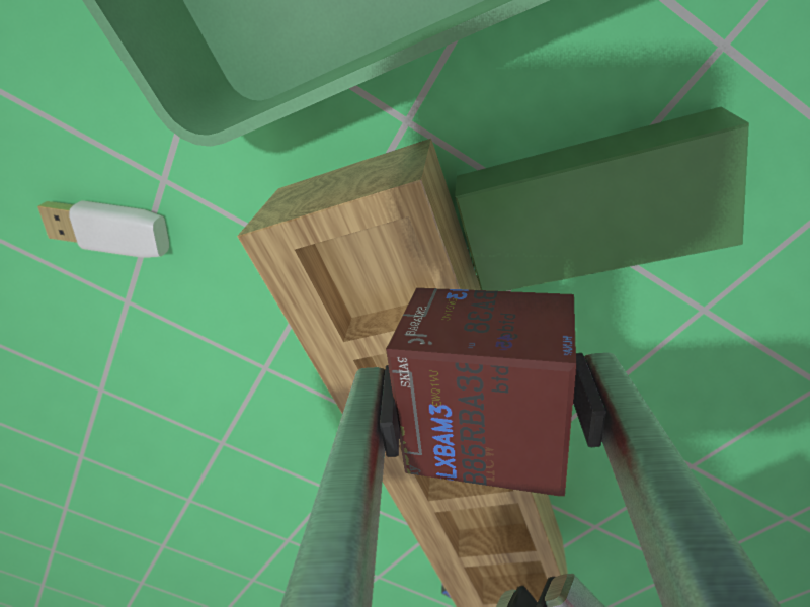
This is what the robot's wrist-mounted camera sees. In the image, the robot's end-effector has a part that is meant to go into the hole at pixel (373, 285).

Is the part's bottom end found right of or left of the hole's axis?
right
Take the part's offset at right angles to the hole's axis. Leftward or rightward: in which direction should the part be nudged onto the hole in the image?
Leftward
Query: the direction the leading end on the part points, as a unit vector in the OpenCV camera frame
[0.26, -0.51, 0.82]
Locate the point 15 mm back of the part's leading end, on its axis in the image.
(483, 400)
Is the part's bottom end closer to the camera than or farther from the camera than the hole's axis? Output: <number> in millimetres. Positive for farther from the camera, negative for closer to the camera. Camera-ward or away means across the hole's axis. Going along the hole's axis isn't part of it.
-8
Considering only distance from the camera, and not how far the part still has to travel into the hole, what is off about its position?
It is too close to the camera
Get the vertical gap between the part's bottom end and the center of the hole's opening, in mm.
31
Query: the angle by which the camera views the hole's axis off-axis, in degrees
34.0
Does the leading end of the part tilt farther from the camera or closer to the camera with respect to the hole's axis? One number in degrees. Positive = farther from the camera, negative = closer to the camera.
+1.5
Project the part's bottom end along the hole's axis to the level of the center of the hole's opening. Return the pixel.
(489, 273)
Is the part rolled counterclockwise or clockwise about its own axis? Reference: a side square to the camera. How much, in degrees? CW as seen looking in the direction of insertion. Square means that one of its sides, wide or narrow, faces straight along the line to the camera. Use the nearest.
9.8 deg counterclockwise
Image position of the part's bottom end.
(493, 351)
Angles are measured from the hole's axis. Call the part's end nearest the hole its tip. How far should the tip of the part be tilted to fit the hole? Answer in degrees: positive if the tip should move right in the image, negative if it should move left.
-9.0°
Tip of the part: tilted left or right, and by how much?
Right by 9.0°
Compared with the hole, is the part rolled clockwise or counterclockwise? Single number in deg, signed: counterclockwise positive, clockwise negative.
-13.3
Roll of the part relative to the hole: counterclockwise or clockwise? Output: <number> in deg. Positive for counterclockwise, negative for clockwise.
-13.3
